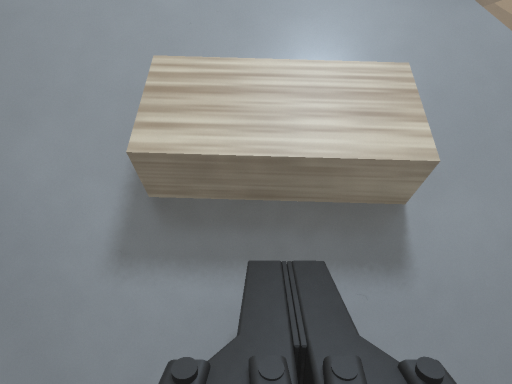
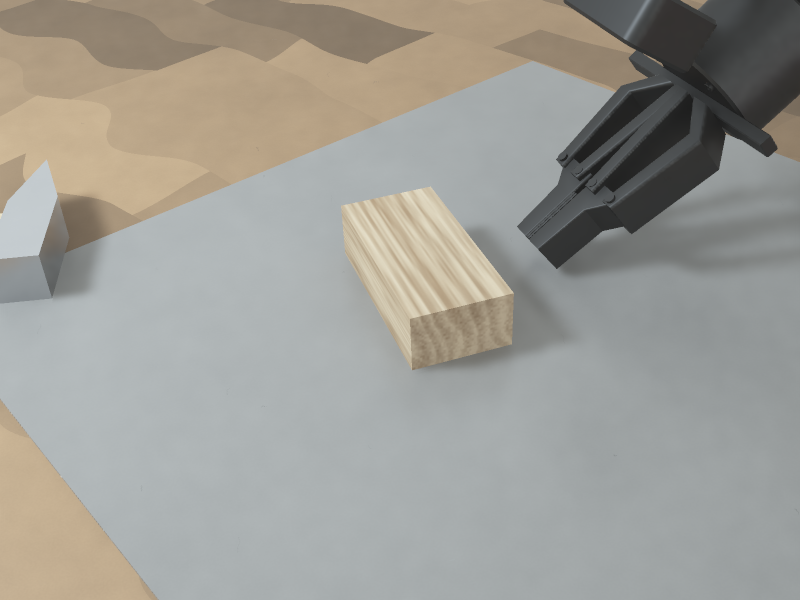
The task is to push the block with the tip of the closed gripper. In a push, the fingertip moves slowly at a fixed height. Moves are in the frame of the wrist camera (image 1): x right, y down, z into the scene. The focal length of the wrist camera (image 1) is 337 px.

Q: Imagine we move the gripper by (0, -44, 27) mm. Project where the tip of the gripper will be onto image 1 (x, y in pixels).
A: (278, 148)

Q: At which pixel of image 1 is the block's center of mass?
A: (279, 129)

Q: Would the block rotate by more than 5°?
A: No.

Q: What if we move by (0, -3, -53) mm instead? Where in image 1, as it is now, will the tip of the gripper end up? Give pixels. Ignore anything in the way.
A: (319, 375)
